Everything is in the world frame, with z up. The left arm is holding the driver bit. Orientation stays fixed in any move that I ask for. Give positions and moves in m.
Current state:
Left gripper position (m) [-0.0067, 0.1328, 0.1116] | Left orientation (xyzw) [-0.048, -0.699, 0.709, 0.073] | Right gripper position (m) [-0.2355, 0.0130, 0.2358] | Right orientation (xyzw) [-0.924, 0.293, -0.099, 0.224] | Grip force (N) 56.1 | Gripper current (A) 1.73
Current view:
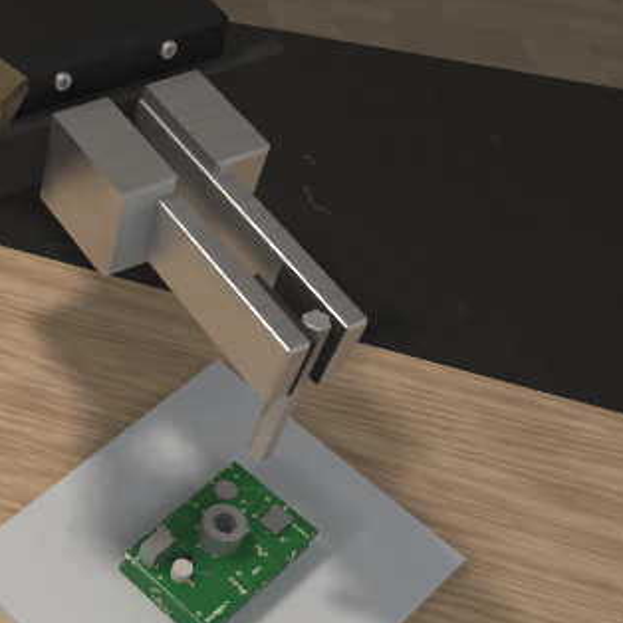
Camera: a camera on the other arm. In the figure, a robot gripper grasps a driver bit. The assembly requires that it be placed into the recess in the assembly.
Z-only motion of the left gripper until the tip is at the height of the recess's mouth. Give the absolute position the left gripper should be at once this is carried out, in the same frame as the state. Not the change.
[-0.0067, 0.1328, 0.0701]
